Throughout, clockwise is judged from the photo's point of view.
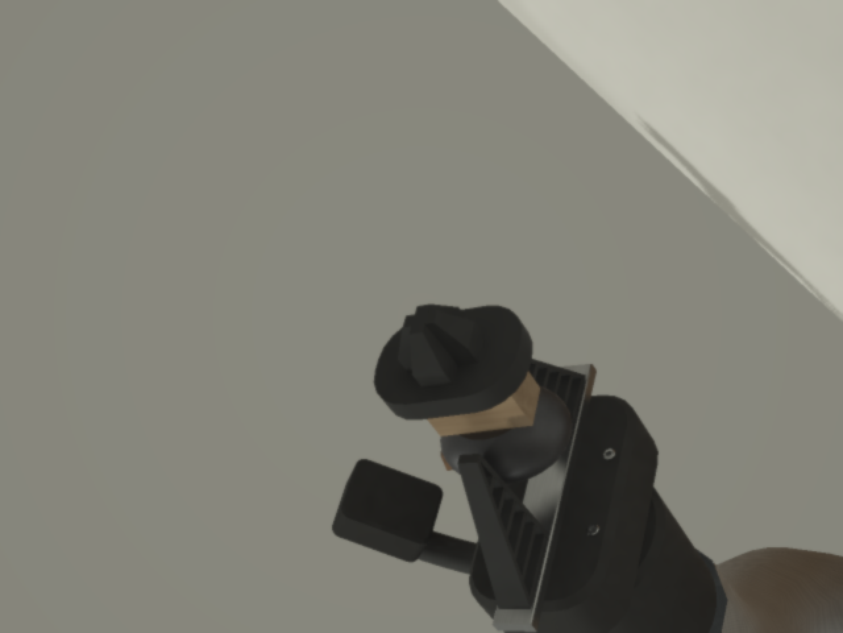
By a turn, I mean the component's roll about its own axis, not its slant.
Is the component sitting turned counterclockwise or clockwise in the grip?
Counterclockwise
